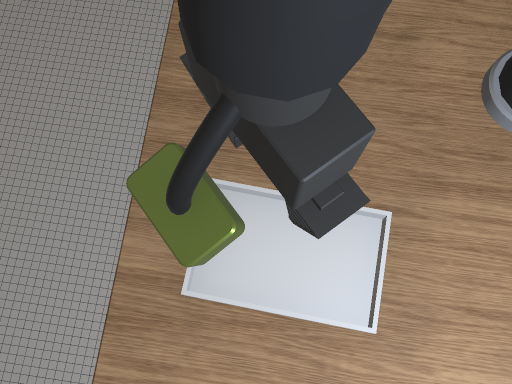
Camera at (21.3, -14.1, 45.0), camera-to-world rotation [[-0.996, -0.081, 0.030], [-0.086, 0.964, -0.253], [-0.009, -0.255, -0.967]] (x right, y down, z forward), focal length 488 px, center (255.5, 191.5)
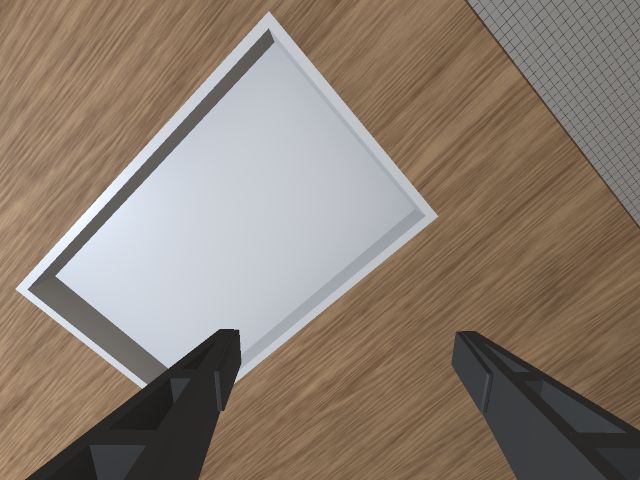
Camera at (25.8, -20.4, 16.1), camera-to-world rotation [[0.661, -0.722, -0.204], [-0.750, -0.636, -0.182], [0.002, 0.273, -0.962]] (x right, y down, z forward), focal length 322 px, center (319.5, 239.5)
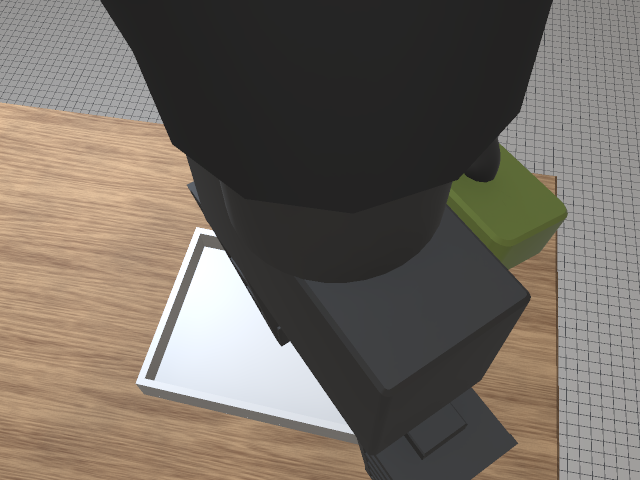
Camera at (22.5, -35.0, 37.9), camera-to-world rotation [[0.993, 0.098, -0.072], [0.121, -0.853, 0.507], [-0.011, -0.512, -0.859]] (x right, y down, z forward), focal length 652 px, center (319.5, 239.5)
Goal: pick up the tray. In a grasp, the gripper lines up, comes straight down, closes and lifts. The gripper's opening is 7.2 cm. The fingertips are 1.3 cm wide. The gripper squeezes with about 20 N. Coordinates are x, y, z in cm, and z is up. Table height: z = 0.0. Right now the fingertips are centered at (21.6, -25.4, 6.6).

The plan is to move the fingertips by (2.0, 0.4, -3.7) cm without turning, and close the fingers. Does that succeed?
No

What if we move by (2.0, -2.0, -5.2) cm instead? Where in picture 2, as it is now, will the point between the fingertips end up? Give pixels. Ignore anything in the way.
(395, 280)

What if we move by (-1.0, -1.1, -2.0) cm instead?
(345, 349)

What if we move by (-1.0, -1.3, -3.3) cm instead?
(347, 334)

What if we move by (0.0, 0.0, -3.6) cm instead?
(340, 299)
